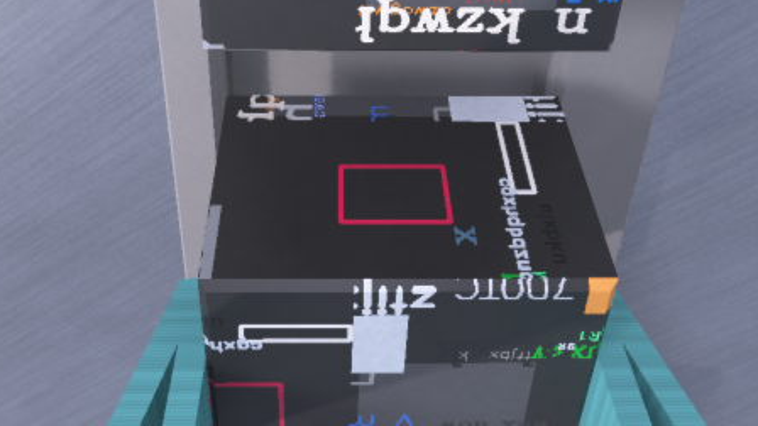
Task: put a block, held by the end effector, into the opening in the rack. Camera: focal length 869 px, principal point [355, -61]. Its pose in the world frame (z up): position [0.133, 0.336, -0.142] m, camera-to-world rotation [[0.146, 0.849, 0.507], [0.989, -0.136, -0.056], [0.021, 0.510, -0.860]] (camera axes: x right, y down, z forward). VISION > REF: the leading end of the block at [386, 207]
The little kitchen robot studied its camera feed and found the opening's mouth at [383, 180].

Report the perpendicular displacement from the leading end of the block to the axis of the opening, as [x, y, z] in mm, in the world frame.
[0.9, -0.2, 0.0]
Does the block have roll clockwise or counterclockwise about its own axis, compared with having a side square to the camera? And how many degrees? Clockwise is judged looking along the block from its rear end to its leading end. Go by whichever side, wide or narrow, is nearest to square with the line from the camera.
5° clockwise
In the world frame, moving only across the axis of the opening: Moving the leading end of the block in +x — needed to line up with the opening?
yes
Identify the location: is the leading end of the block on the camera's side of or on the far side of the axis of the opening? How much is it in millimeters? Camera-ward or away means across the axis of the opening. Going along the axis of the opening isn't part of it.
0.9 mm to the camera's side
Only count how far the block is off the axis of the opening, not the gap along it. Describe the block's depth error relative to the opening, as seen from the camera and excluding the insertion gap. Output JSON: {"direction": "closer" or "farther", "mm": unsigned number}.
{"direction": "closer", "mm": 0.9}
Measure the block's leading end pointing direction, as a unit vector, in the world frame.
[0.00, 0.00, -1.00]
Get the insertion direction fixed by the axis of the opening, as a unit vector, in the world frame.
[0.00, 0.00, -1.00]
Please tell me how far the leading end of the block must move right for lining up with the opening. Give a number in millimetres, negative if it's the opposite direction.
-0.1
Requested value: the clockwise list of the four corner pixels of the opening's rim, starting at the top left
[223, 60], [554, 61], [515, 279], [238, 280]
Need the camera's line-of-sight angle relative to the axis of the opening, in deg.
46
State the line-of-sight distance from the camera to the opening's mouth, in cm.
13.1 cm
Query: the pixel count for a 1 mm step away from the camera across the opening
5.0
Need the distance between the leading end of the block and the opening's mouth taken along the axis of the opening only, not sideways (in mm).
5.8
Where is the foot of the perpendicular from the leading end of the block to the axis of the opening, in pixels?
[385, 211]
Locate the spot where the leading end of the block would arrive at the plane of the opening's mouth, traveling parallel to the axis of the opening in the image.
[383, 175]
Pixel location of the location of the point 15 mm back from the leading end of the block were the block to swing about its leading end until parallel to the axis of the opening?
[392, 301]
